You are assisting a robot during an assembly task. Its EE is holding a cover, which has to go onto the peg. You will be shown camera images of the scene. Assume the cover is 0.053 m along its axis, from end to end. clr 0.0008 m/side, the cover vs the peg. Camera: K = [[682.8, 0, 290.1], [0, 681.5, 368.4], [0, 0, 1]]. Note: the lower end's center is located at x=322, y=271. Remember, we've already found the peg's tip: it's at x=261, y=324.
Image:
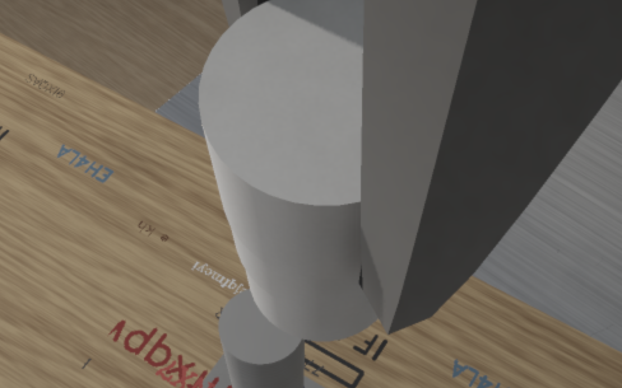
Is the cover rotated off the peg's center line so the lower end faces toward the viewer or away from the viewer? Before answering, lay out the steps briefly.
If it were straight, the cover would be seen about 31° from end-on
It's seen about 24° from end-on
Its upper end leans 31 - 24 = 7° toward the viewer, so its lower end points away from the viewer
Answer: Away

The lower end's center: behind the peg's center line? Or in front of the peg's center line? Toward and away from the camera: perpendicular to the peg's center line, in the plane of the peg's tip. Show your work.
Lower end at x=322, y=271, peg at x=261, y=324
Gap along the axis ≈ 18.6 mm
Pushed straight on, it lands at x=319, y=315
Its miss has a component of 7.1 px away from the viewer
Scale that way ≈ 4.06 px/mm
Offset = 7.1 / 4.06 = 1.7 mm
Answer: Behind

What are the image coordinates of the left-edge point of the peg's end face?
x=218, y=326

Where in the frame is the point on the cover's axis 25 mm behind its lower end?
x=323, y=206

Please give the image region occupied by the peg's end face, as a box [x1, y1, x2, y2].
[218, 287, 304, 364]

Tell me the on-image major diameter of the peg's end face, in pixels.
86 px

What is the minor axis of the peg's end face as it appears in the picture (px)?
76 px

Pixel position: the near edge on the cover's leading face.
x=325, y=341

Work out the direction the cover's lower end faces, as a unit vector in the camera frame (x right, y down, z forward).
[0.04, 0.28, 0.96]

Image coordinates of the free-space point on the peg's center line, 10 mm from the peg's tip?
x=259, y=302

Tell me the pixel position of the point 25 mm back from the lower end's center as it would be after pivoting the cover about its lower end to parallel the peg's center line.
x=326, y=190
